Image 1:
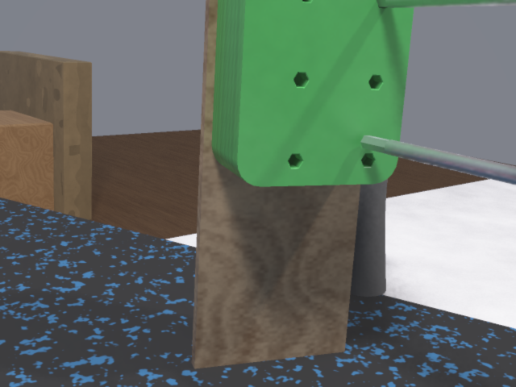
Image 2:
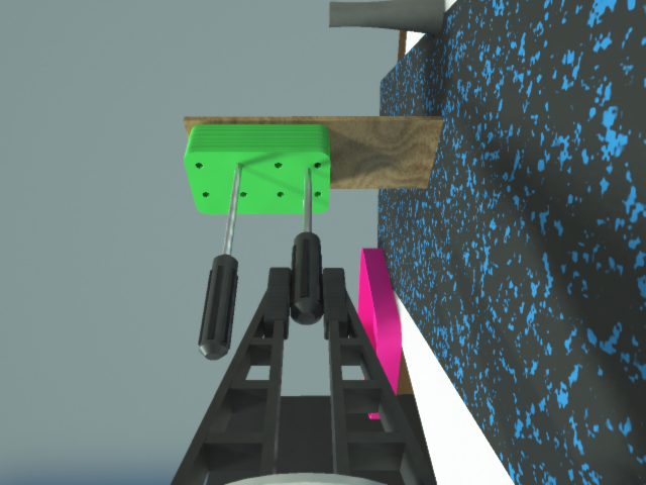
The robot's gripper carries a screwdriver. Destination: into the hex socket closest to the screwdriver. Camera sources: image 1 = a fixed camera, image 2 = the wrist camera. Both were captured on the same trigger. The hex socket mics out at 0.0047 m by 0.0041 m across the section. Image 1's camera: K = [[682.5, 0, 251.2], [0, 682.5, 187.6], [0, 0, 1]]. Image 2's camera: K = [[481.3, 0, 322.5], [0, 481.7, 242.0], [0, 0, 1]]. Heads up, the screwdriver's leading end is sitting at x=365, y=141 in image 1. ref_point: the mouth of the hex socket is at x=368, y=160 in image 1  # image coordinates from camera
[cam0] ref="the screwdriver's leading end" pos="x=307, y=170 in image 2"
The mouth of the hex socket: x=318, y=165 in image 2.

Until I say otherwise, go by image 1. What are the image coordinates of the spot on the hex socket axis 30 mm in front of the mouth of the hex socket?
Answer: x=423, y=182

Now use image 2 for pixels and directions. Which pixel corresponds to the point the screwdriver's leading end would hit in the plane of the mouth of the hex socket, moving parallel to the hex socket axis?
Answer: x=307, y=168

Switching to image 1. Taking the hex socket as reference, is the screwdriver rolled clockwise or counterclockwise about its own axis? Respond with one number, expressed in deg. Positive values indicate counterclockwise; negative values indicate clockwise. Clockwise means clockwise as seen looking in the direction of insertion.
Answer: -1

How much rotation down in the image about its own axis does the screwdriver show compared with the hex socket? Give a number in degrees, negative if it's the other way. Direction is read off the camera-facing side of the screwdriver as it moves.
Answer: -1

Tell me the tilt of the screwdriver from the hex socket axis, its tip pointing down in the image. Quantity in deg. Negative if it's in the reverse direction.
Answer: 5

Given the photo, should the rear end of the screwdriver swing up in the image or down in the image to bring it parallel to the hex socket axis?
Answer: down

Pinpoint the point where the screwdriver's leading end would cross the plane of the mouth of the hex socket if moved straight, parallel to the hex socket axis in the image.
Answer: x=362, y=140

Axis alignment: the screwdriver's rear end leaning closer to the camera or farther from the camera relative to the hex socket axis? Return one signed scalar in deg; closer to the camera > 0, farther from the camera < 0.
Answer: -15

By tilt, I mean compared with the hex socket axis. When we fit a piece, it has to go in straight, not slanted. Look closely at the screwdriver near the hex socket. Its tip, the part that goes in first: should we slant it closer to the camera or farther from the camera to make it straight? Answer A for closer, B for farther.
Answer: B

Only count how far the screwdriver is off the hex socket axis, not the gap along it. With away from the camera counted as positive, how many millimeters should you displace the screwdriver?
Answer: 4 mm

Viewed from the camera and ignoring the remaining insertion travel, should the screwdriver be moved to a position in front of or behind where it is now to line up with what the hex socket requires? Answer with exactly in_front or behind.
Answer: behind

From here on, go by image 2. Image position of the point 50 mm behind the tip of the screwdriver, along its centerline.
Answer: x=307, y=212

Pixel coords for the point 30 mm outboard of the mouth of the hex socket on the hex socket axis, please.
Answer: x=318, y=201

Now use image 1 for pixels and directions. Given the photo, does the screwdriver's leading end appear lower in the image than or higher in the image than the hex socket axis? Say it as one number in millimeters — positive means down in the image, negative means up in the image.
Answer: -5

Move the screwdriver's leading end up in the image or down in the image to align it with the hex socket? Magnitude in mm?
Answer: down, 5 mm

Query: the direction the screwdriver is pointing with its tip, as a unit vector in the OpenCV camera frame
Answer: [-0.58, -0.21, 0.79]

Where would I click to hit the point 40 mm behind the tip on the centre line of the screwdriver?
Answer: x=477, y=167

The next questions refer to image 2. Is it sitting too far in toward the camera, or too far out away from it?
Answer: Too far out away from it

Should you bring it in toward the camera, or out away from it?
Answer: In toward the camera
